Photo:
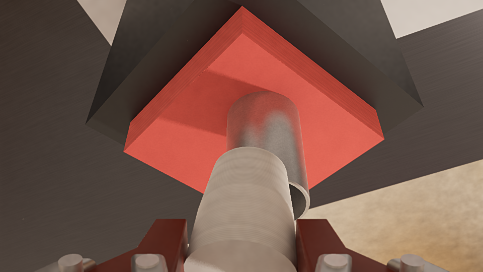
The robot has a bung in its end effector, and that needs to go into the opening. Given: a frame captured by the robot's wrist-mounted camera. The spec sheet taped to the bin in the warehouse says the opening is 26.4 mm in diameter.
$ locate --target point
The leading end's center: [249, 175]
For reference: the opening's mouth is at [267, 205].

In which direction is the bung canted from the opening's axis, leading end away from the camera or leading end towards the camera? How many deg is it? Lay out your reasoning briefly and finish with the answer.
If it were straight, the bung would be seen about 49° from end-on
It's seen about 42° from end-on
Its rear end leans 49 - 42 = 7° towards the camera, so its leading end points away from the camera
Answer: 7° away

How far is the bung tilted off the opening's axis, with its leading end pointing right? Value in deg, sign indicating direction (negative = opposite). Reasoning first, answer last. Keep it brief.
Leading end at [249, 175]
30 mm back along its center line: [241, 258]
If it were straight, that would be at [251, 267]
The difference has a component of 8.9 px left
At about 4.08 px/mm, that's 8.9 / 4.08 = 2.2 mm
Its rear end leans asin(2.2 / 30) = 4° that way, so its leading end points right
Answer: +4

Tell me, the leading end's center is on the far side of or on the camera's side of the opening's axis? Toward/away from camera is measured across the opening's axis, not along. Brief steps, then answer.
Leading end at [249, 175], opening at [267, 205]
Gap along the axis ≈ 8.4 mm
Pushed straight in, it lands at [249, 154]
Its miss has a component of 51.3 px towards the camera
Scale that way ≈ 2.03 px/mm
Offset = 51.3 / 2.03 = 25.3 mm
Answer: Camera's side

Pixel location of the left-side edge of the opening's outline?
[228, 206]

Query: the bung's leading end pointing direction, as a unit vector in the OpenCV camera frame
[0.08, -0.61, 0.79]

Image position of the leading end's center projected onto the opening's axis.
[268, 226]
